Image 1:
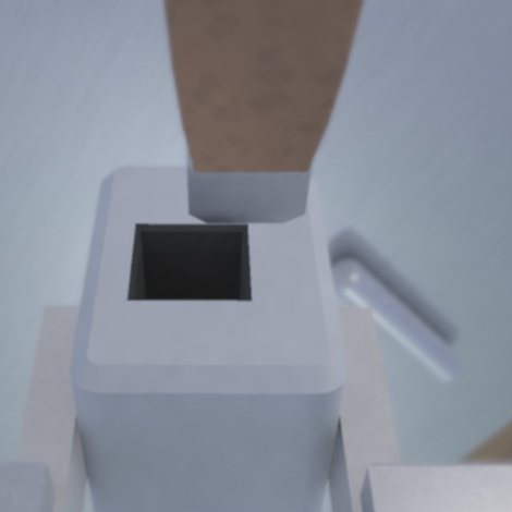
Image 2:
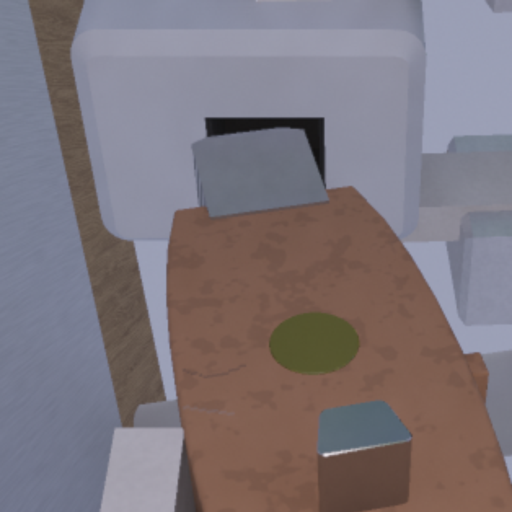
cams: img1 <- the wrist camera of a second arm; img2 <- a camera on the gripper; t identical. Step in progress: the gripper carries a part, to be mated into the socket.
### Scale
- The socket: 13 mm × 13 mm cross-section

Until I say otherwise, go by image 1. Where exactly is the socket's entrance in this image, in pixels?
(190, 260)

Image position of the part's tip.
(244, 194)

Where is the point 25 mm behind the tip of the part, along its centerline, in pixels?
(253, 7)

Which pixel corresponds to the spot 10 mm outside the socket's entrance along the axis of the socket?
(189, 192)

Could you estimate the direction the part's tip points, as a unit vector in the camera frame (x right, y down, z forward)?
[0.00, 0.54, 0.84]

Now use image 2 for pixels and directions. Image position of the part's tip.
(245, 164)

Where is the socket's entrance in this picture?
(267, 167)

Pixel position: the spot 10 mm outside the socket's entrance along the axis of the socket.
(263, 217)

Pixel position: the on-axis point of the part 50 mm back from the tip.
(341, 485)

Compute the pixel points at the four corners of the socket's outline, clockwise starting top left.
(210, 122), (318, 122), (320, 210), (219, 210)

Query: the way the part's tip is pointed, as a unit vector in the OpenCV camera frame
[-0.24, -0.73, 0.64]

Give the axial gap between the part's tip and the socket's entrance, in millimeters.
8.5 mm

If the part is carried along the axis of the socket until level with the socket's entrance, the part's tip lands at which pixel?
(249, 123)

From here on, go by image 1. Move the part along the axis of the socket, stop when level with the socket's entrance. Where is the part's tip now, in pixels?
(242, 250)

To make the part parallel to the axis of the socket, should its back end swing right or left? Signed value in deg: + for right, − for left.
0.3

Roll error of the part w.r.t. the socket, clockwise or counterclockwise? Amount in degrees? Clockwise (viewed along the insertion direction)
0.0°

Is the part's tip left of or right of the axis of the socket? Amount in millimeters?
right, 6.2 mm

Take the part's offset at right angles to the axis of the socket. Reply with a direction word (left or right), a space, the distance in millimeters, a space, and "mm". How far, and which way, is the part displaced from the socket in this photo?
right 6.2 mm

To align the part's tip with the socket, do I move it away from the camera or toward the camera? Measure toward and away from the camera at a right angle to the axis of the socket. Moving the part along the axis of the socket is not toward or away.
toward

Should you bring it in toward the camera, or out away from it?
In toward the camera

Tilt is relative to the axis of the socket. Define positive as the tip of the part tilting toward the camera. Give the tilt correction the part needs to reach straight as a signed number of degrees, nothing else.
13.1

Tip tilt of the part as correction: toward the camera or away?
As correction, the tip should be tilted 13.1° toward the camera.

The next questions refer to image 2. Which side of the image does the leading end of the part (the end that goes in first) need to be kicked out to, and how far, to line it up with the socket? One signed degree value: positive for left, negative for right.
-13.0°
